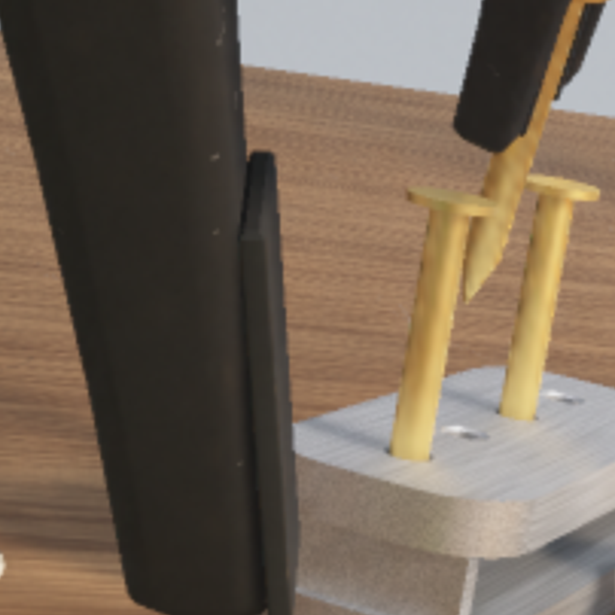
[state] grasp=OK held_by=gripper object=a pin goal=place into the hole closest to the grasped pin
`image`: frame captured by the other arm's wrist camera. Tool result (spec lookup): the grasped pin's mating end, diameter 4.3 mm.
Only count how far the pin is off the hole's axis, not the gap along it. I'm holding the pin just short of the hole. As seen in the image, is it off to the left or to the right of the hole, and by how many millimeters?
To the left, 2.5 mm
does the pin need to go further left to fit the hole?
no
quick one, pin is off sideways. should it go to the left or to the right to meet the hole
to the right
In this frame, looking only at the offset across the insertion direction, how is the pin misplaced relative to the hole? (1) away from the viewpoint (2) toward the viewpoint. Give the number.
1
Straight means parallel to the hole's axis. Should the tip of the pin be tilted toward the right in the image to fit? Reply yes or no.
yes
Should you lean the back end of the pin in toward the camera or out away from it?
away
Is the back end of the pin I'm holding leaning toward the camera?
Yes.
